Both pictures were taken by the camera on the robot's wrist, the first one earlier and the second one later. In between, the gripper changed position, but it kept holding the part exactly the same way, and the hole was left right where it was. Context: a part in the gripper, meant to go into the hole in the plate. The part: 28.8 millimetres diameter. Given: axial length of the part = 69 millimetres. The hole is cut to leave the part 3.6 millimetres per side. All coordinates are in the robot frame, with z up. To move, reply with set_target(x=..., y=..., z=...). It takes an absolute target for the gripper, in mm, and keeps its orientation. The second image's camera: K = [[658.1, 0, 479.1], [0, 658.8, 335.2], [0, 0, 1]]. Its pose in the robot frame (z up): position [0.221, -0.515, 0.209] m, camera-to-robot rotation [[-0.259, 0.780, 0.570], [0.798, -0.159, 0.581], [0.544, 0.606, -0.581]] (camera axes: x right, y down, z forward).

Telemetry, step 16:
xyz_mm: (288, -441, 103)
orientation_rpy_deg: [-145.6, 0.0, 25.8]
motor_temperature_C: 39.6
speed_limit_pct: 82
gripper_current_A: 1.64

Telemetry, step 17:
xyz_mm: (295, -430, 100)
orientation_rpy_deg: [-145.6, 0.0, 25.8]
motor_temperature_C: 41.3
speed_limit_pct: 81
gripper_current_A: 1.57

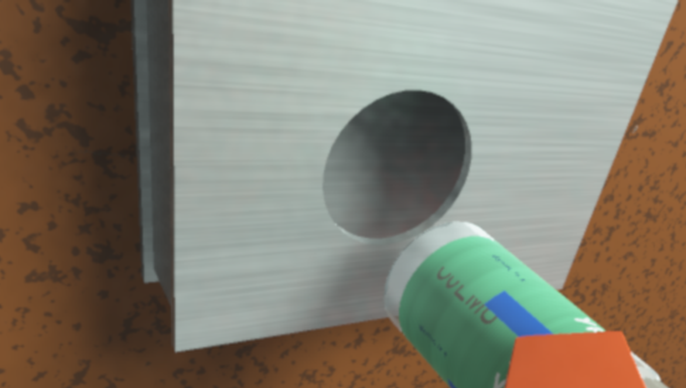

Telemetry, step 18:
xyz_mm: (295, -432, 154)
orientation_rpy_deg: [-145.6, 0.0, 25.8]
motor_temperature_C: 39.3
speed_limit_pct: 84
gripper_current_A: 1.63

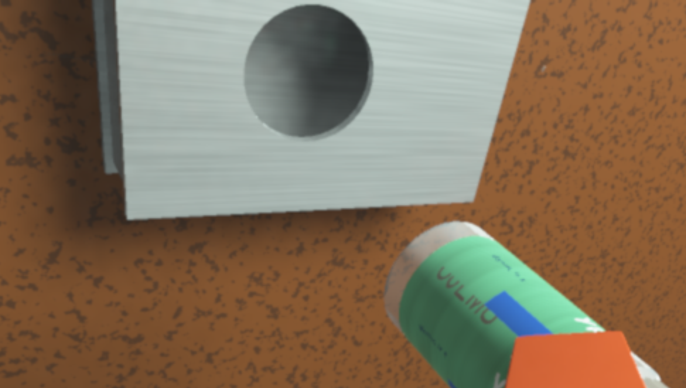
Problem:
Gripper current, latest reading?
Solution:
1.63 A

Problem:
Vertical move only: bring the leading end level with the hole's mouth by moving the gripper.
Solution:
set_target(x=295, y=-432, z=87)
